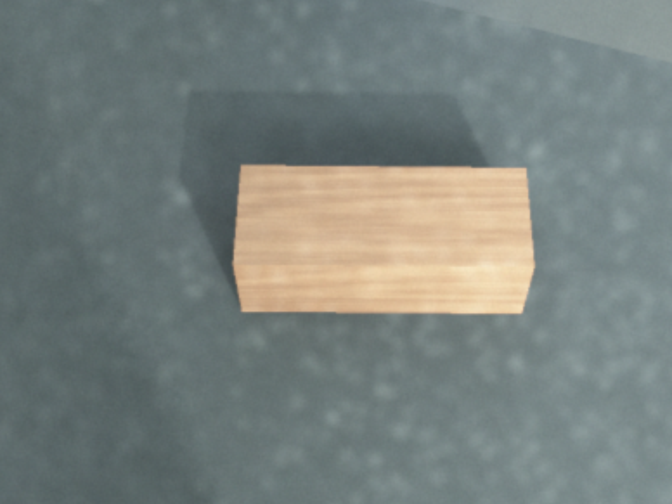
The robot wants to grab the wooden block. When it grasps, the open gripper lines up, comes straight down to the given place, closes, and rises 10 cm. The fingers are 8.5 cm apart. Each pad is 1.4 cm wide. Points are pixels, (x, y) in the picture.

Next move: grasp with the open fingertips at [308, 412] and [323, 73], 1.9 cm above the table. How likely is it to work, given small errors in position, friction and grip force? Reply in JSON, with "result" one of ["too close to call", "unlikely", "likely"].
{"result": "too close to call"}
